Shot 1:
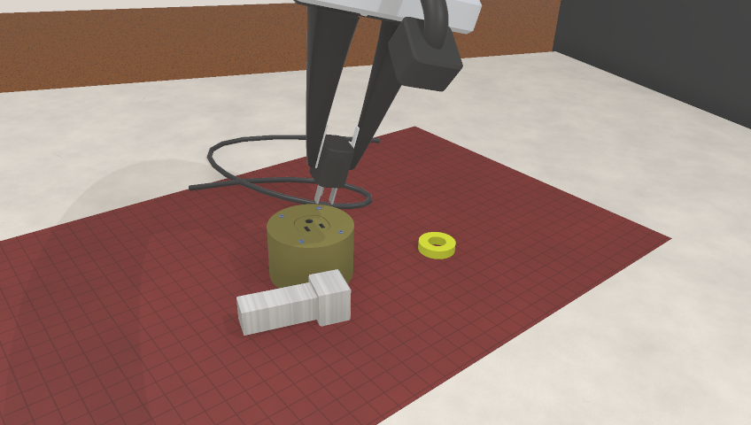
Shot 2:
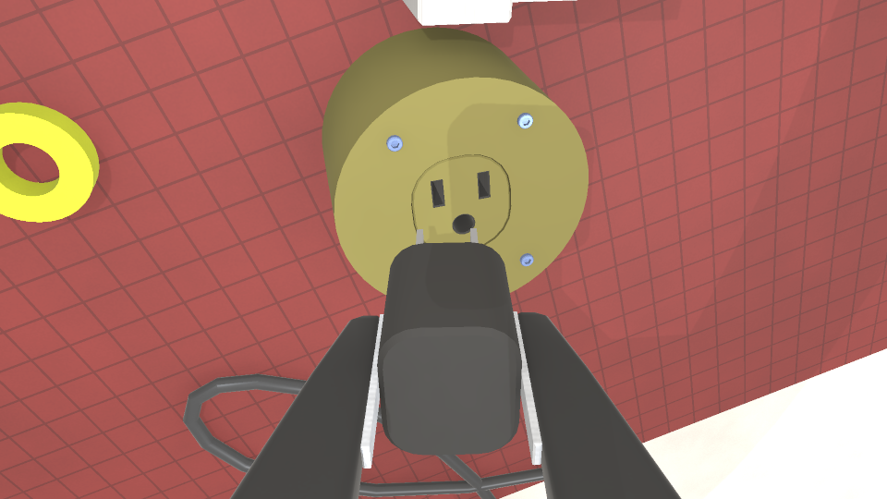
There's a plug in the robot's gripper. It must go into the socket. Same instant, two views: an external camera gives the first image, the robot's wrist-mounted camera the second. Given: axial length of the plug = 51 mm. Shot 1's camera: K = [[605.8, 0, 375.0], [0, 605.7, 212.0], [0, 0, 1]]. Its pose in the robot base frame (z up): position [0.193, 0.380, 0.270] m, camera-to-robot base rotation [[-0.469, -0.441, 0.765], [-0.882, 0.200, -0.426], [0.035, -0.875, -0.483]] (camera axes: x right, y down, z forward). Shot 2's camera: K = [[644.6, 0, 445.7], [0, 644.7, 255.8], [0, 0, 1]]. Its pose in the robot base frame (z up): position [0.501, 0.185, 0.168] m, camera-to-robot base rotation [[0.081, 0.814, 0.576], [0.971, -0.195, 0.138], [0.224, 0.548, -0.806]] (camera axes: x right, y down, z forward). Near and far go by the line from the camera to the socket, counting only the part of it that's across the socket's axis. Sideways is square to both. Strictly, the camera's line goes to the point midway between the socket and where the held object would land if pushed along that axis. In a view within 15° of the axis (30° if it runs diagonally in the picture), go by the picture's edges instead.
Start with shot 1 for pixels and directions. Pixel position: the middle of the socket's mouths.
(311, 224)
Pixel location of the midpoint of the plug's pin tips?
(321, 198)
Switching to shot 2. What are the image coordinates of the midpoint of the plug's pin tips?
(447, 258)
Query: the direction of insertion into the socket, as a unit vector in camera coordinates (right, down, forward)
[-0.22, -0.55, 0.81]
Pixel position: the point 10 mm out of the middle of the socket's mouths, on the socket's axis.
(471, 224)
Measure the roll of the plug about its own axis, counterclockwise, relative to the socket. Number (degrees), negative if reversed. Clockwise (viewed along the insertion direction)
-4
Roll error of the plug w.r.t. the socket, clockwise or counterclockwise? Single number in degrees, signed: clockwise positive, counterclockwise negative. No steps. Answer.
4
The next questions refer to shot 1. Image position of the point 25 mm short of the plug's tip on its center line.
(328, 172)
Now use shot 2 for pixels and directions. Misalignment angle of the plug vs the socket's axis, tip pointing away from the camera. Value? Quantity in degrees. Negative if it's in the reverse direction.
10
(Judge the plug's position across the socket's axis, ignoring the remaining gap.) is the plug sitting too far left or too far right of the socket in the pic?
too far left
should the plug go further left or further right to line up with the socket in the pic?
further right
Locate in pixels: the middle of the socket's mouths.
(462, 205)
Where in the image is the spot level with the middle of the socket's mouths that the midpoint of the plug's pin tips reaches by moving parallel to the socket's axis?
(429, 215)
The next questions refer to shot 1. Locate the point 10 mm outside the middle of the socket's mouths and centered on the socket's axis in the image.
(311, 213)
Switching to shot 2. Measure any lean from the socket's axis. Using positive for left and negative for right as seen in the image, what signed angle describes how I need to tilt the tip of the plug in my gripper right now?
9°
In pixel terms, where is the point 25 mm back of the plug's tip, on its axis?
(448, 315)
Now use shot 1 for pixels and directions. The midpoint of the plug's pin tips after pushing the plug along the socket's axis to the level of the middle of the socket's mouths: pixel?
(321, 221)
